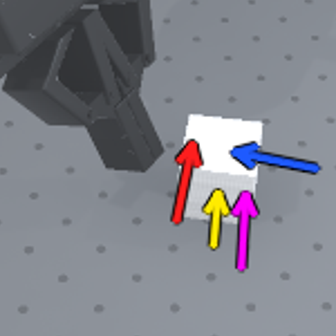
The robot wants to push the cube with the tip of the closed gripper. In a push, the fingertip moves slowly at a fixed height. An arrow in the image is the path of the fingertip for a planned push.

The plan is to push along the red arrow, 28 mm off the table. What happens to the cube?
It slides, and turns clockwise by about 50° (seen from above).
